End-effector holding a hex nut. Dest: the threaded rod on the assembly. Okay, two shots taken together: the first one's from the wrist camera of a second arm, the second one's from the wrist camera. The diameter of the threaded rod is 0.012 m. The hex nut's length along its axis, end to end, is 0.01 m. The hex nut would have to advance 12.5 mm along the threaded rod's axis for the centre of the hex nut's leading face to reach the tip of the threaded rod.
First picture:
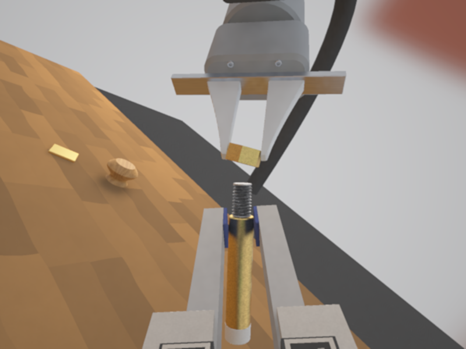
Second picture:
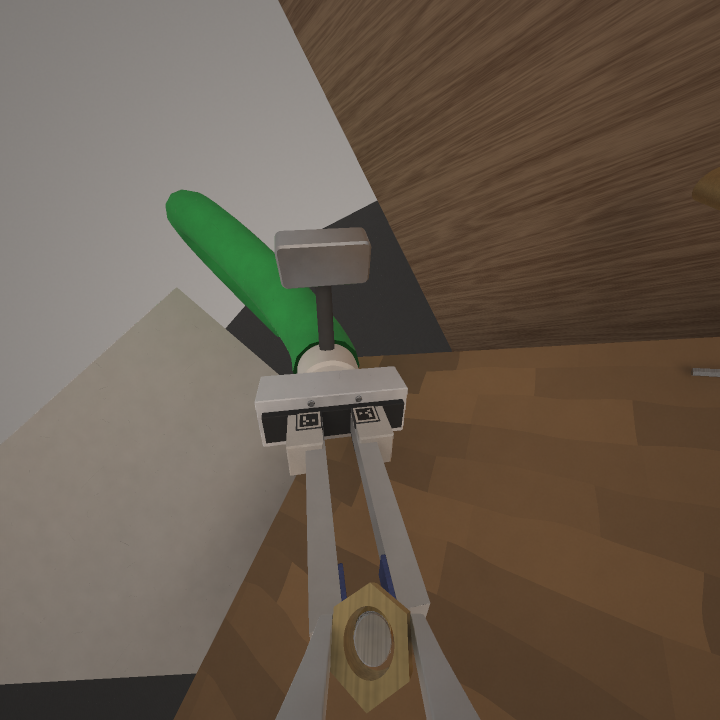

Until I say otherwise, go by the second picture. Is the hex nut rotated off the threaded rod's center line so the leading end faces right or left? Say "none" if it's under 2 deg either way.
right
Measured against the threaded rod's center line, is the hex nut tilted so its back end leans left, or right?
left
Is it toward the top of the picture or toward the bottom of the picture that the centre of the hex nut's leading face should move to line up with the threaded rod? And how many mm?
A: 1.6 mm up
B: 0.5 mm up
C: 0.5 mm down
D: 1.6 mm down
D
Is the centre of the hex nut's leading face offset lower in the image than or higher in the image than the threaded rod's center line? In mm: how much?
higher, 1.6 mm
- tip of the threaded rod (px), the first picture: (242, 183)
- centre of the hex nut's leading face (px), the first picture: (242, 163)
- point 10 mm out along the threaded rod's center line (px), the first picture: (243, 167)
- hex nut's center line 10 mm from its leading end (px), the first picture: (246, 147)
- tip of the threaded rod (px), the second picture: (372, 638)
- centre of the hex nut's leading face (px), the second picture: (376, 635)
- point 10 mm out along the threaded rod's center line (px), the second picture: (374, 642)
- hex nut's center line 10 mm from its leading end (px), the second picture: (368, 640)
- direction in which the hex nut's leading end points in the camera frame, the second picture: [0.23, 0.62, 0.75]
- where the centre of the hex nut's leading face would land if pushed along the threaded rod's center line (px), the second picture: (374, 631)
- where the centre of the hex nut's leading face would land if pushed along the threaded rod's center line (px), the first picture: (241, 183)
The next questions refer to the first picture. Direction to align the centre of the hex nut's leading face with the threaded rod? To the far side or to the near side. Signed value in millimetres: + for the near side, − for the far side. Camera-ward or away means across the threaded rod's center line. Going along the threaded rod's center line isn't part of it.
-1.5
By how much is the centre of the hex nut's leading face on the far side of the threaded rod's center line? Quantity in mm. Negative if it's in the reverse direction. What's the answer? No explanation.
-1.5
